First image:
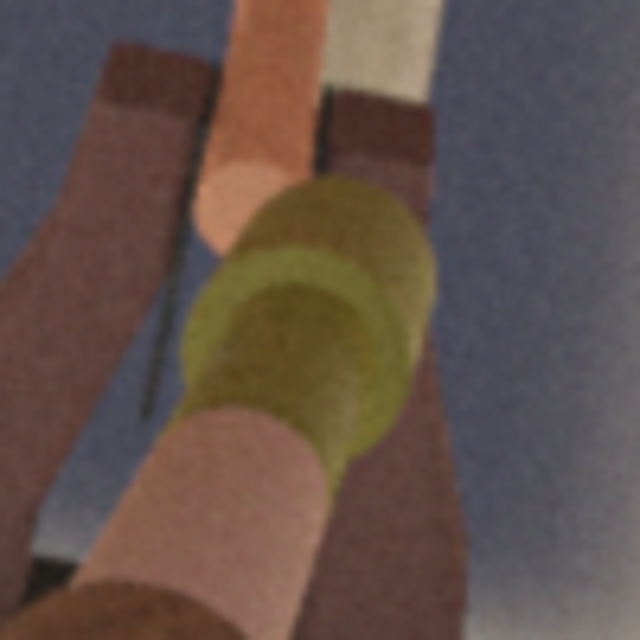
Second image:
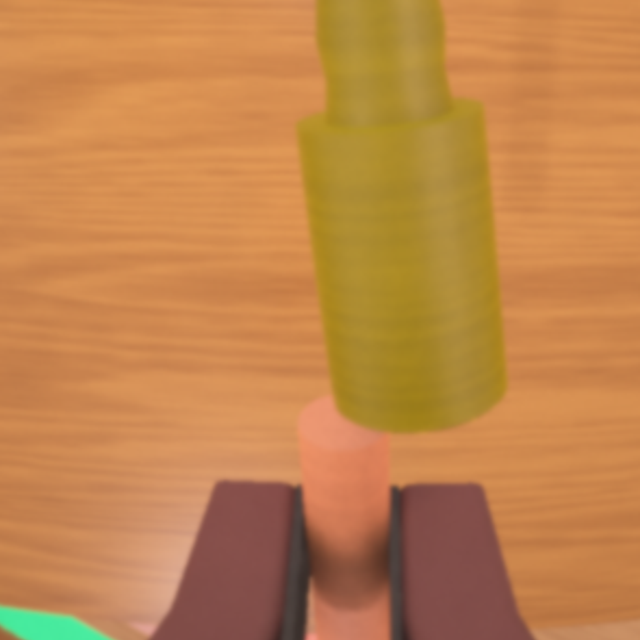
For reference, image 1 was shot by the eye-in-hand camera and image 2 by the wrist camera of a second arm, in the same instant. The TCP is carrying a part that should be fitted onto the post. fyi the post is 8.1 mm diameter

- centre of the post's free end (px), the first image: (250, 212)
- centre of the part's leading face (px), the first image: (333, 275)
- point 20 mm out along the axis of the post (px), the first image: (231, 331)
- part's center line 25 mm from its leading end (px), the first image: (294, 362)
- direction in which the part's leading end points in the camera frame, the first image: [0.13, -0.01, 0.99]
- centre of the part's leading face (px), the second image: (420, 392)
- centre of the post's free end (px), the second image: (343, 421)
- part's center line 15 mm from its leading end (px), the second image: (402, 227)
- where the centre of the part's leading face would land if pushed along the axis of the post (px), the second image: (420, 432)
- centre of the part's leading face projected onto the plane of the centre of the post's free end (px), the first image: (335, 250)

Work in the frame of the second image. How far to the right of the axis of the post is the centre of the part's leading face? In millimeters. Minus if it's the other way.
7

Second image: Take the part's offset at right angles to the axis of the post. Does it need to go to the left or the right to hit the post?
left

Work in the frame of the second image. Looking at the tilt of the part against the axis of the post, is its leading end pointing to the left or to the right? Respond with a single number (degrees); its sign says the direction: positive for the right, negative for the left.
6

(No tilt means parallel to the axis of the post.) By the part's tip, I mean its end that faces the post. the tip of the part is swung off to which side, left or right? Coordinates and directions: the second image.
right

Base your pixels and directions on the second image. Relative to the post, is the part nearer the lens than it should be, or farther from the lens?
Nearer

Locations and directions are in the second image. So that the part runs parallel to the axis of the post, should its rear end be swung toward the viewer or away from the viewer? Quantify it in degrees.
11 degrees toward

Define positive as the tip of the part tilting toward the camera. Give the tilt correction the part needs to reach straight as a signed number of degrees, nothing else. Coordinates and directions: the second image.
-11

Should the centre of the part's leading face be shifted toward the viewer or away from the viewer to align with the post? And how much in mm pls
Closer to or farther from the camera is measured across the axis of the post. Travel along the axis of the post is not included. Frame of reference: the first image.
2 mm toward

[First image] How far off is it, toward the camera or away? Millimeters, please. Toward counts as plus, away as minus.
-2 mm

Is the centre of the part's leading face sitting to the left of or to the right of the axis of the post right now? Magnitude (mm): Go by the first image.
7 mm right

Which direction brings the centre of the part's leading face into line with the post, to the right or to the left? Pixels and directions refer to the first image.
left

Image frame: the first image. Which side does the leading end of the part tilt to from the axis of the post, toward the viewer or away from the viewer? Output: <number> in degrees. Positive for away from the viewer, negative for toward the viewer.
12
